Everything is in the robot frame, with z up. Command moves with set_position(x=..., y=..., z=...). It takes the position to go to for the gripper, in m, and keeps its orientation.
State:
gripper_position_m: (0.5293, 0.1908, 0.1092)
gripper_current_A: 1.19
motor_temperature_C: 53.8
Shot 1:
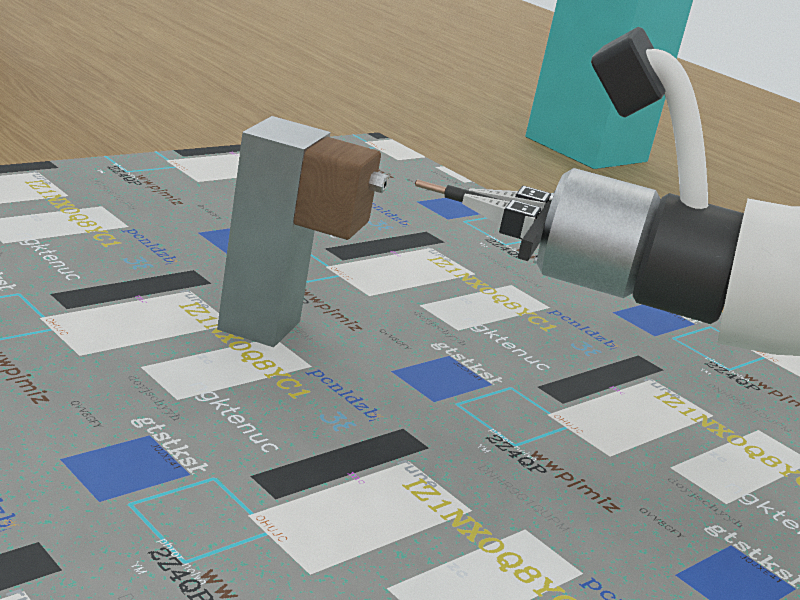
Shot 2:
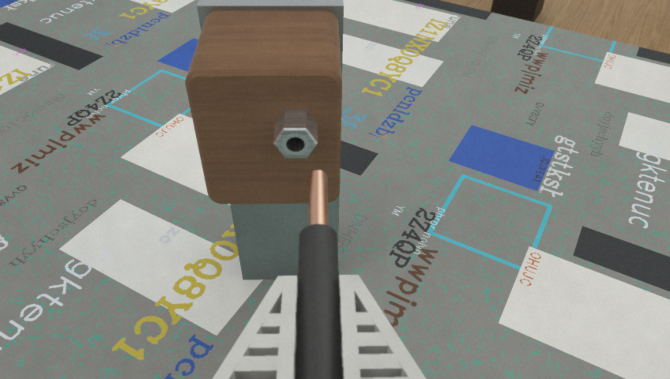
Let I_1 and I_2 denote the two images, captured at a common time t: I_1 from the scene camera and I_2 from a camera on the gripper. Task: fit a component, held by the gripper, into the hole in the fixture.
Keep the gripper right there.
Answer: set_position(x=0.5293, y=0.1908, z=0.1092)
